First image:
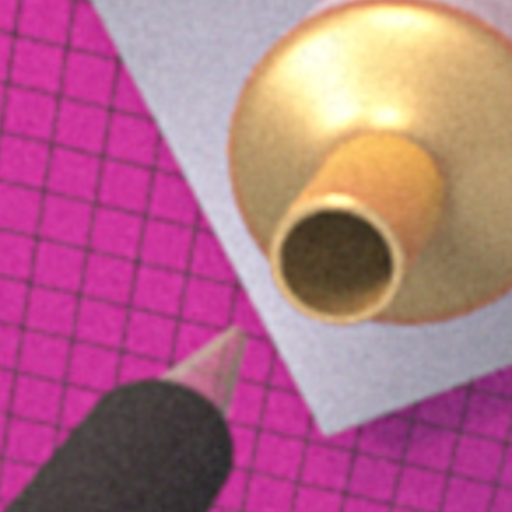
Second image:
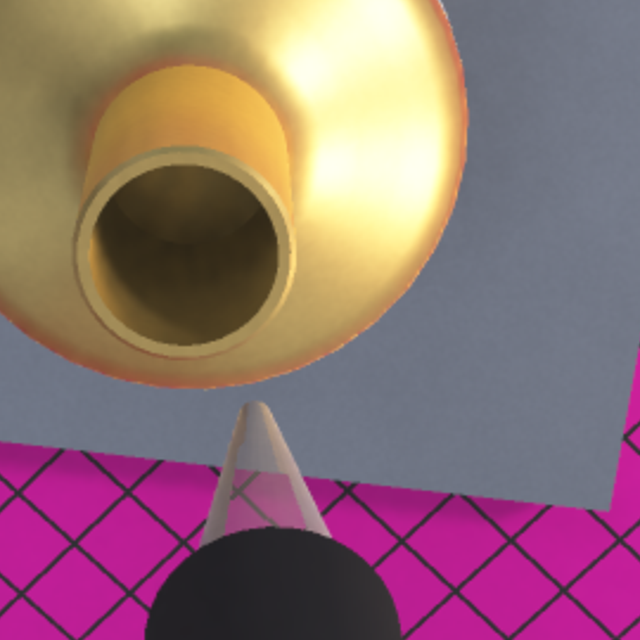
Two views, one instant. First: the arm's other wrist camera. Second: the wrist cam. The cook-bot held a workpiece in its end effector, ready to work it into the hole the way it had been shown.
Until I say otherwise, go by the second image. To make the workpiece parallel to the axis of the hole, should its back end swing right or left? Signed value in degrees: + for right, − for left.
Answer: -1.4
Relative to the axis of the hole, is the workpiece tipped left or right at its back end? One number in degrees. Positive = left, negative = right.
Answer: -1.4
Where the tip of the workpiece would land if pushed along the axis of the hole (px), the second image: [250, 259]
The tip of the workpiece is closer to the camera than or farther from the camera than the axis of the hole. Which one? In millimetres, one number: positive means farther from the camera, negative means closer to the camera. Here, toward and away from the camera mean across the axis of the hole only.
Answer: 0
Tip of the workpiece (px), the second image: [254, 415]
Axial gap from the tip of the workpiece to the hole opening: 32 mm
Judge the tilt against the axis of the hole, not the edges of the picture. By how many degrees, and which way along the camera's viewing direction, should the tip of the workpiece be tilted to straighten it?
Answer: 3.8° away from the camera
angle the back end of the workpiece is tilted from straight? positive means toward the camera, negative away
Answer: -3.8°
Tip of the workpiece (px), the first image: [237, 336]
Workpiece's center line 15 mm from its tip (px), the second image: [263, 530]
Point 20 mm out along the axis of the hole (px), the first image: [293, 329]
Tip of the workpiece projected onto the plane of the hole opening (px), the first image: [315, 229]
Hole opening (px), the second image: [184, 256]
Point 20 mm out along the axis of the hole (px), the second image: [178, 346]
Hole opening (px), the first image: [336, 263]
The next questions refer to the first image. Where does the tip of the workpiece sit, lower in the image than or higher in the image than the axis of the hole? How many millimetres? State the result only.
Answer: 4 mm higher
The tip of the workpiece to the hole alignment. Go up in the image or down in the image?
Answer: Down
